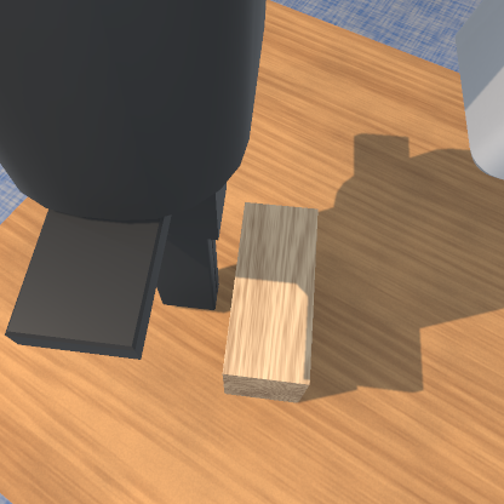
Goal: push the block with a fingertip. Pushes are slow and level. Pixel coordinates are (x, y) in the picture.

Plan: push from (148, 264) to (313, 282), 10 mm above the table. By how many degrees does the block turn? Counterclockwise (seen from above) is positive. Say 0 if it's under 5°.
-56
